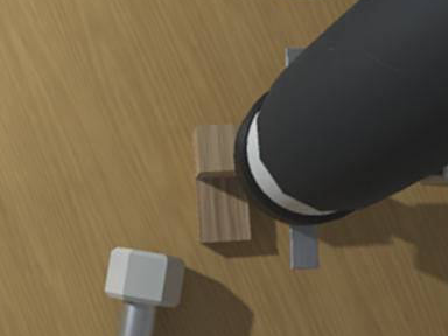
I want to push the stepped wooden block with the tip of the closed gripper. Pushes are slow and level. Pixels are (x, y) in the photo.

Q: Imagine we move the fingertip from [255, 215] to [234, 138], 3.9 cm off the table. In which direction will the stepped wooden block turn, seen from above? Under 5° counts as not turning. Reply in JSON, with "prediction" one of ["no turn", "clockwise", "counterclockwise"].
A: {"prediction": "counterclockwise"}

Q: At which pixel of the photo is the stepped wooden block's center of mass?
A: [221, 166]

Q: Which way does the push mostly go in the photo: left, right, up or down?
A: up
